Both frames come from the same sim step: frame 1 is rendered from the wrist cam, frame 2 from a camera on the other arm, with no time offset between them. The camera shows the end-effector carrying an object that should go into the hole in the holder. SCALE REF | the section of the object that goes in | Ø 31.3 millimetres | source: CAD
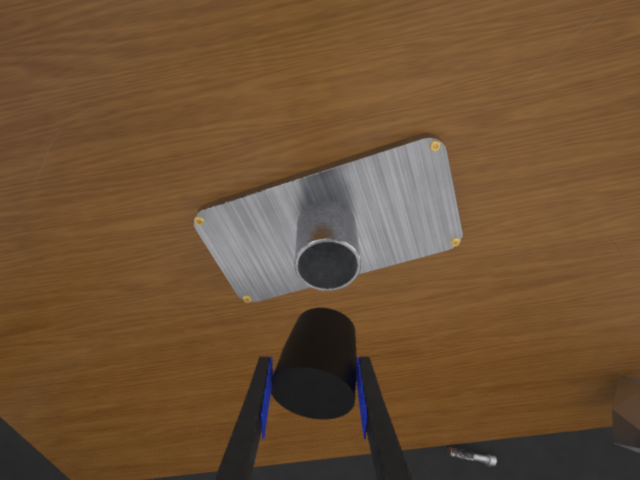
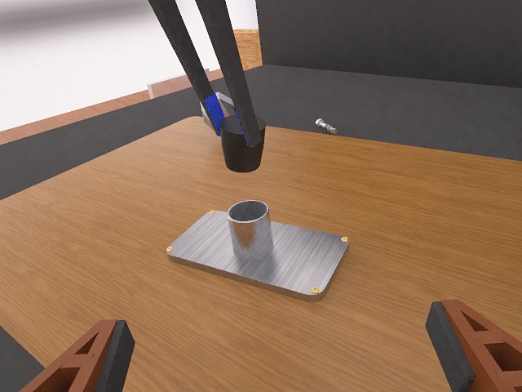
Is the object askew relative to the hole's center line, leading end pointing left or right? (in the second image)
Left
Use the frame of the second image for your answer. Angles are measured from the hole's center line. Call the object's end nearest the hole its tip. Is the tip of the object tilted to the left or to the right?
The tip is tilted to the left.
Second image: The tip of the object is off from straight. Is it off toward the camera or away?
away
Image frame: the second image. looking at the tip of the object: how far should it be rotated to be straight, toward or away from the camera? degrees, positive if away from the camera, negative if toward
-7°
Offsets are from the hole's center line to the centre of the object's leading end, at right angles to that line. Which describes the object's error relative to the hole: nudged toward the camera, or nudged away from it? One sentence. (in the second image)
It's nudged toward the camera.
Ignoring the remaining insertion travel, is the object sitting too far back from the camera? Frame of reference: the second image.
No.
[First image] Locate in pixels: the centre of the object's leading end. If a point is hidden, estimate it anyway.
(325, 328)
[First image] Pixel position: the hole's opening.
(327, 266)
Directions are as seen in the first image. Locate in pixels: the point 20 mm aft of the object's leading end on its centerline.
(317, 366)
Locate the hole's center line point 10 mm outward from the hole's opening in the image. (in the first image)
(328, 278)
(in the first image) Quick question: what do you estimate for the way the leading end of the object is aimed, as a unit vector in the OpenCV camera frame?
[0.17, -0.59, 0.79]
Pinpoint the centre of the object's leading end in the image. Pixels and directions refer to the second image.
(242, 163)
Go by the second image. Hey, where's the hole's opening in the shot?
(247, 210)
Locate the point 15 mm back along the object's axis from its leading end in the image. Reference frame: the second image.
(242, 146)
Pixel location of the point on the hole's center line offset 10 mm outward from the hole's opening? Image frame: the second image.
(246, 200)
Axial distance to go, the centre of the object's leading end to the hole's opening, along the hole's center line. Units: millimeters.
42.7 mm
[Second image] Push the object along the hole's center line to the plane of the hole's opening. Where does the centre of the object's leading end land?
(250, 210)
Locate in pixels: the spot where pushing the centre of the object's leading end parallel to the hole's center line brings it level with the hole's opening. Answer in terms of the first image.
(324, 267)
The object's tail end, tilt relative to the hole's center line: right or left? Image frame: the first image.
Left
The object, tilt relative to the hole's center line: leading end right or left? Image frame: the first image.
Right
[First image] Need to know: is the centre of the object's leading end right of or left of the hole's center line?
Left
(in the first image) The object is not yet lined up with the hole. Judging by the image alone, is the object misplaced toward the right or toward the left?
Toward the left
